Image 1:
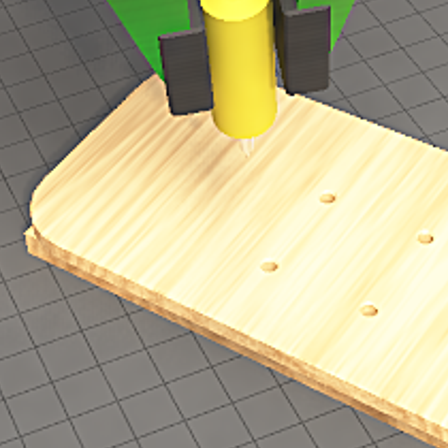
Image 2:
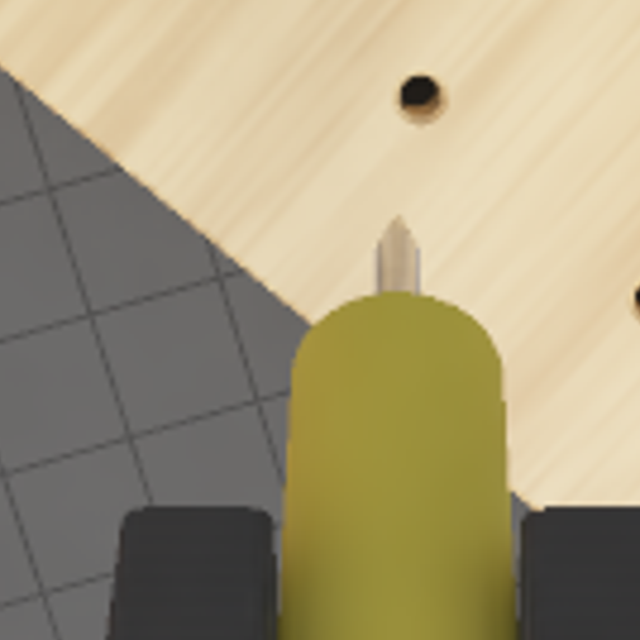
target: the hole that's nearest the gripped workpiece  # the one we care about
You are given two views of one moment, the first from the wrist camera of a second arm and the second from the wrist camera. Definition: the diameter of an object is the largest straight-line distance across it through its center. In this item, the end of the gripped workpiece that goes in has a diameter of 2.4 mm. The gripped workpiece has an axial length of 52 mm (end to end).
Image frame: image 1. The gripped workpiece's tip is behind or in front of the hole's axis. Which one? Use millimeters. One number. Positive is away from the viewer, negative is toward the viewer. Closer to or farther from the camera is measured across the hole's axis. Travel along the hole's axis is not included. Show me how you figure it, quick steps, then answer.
Tip at (247, 155), hole at (269, 265)
Gap along the axis ≈ 29.3 mm
Pushed straight in, it lands at (252, 272)
Its miss has a component of 6.5 px toward the viewer
Scale that way ≈ 3.93 px/mm
Offset = 6.5 / 3.93 = 1.7 mm
Answer: -1.7
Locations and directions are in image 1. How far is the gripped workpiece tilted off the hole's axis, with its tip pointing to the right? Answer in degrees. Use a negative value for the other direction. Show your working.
Tip at (247, 155)
30 mm back along its center line: (240, 64)
If it were straight, that would be at (242, 16)
The difference has a component of 3.2 px to the left
At about 6.42 px/mm, that's 3.2 / 6.42 = 0.5 mm
Its tail end leans asin(0.5 / 30) = 1° that way, so its tip points to the right
Answer: 1
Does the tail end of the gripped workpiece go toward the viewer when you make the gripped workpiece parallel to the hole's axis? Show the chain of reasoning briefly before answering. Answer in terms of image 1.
If it were straight, the gripped workpiece would be seen about 47° from end-on
It's seen about 28° from end-on
Its tail end leans 47 - 28 = 19° toward the viewer, so its tip points away from the viewer
Answer: No
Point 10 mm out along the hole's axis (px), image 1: (268, 227)
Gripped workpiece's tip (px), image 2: (397, 216)
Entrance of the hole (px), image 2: (420, 97)
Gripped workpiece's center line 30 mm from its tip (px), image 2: (397, 558)
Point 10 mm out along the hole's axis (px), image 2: (432, 126)
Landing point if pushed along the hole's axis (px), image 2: (369, 115)
